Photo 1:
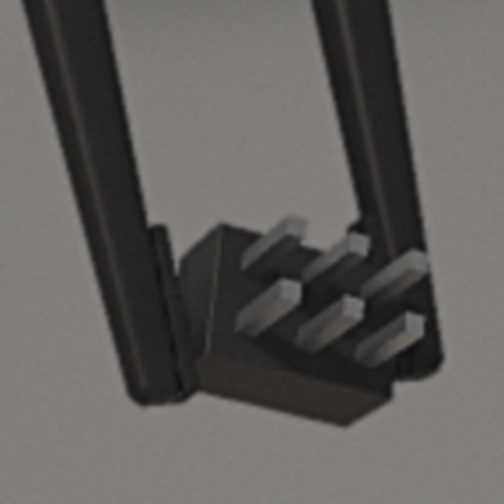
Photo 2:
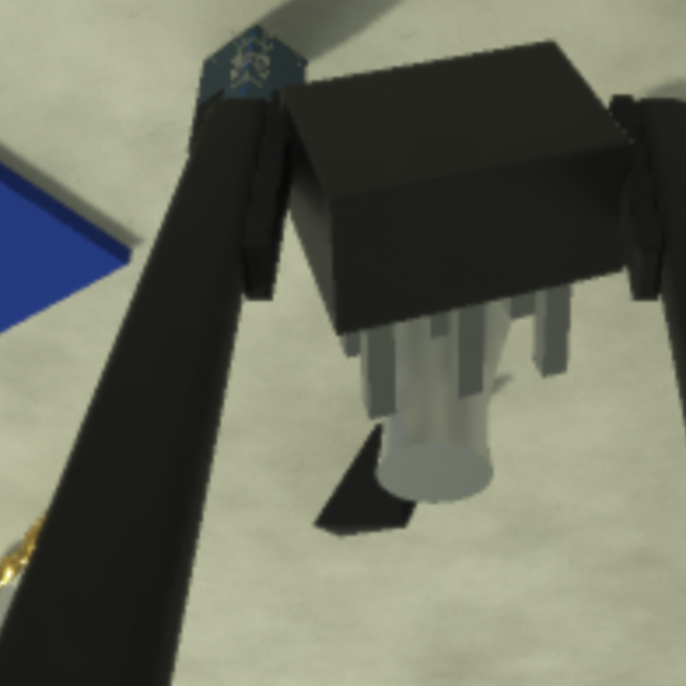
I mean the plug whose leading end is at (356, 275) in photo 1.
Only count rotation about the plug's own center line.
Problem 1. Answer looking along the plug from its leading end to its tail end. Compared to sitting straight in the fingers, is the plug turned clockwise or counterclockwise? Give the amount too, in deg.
Clockwise, 19 degrees

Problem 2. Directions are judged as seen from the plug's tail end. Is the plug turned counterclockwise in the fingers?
Yes

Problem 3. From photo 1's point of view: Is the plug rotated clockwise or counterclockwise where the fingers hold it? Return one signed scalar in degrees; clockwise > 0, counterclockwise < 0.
19
